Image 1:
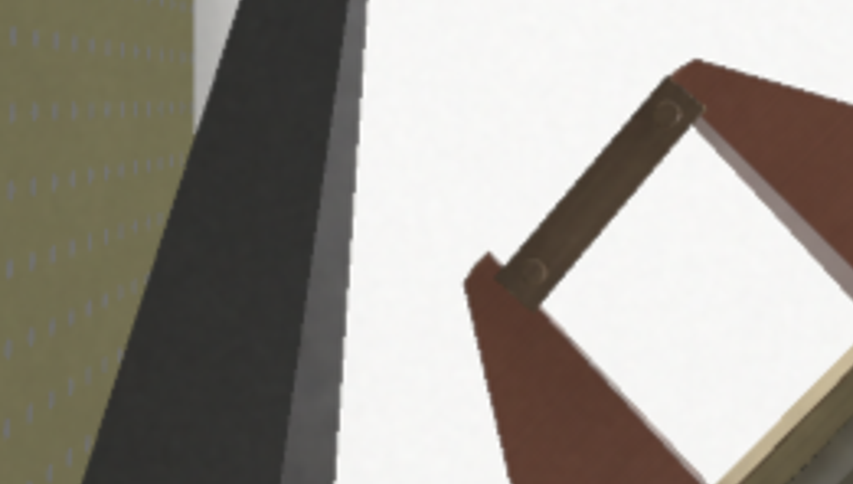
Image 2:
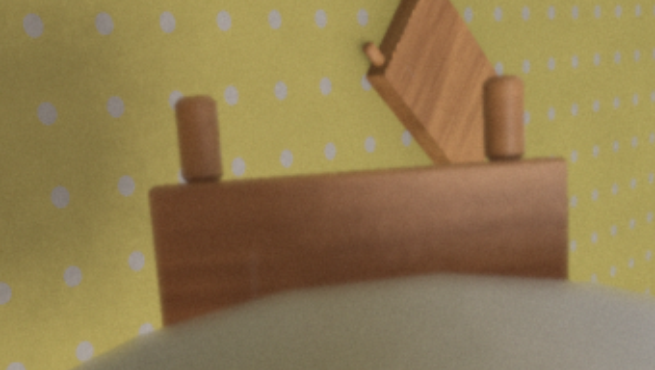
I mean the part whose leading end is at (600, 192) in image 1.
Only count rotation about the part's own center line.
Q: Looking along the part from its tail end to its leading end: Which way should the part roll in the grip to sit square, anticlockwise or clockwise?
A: Anticlockwise
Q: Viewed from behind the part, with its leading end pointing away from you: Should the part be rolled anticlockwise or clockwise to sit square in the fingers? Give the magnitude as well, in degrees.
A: Anticlockwise, 6 degrees
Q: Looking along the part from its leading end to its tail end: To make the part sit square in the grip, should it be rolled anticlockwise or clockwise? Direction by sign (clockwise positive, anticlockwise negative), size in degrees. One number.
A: 6
